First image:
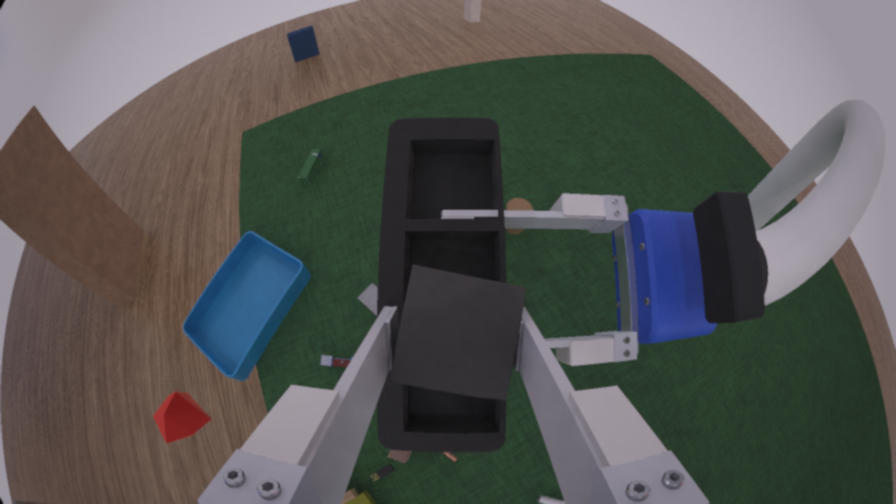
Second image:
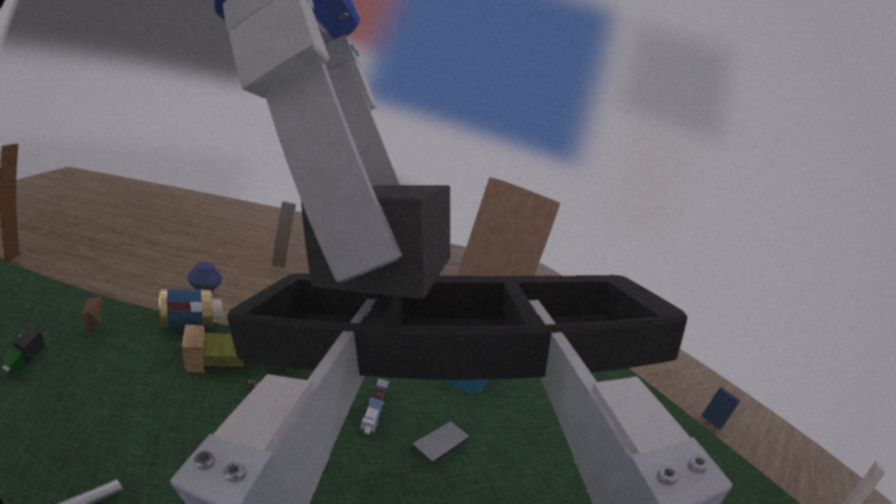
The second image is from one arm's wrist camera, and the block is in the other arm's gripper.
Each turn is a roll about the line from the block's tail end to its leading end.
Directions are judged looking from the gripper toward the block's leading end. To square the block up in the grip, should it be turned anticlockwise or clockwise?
anticlockwise

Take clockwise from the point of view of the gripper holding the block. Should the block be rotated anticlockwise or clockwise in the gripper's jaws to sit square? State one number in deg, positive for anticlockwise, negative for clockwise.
11
